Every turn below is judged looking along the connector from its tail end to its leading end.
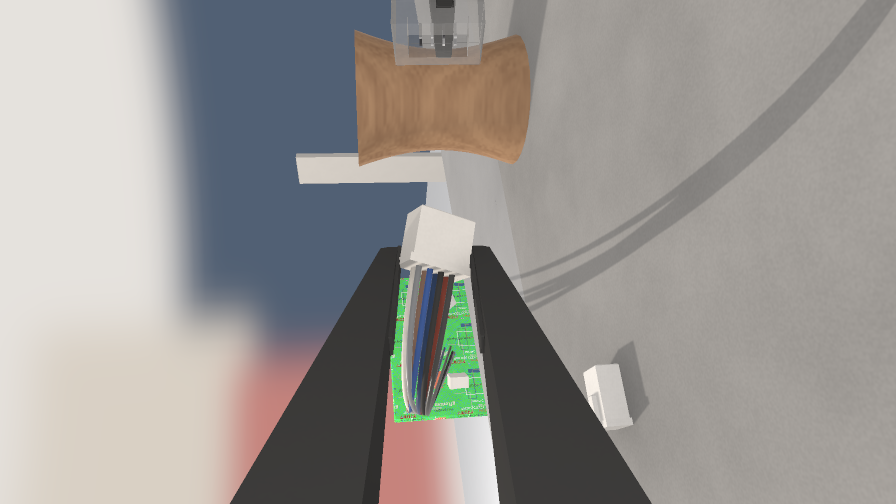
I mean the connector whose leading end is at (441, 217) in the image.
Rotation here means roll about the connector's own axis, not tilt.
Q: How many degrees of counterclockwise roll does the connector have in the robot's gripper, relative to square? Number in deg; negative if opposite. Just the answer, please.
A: -27
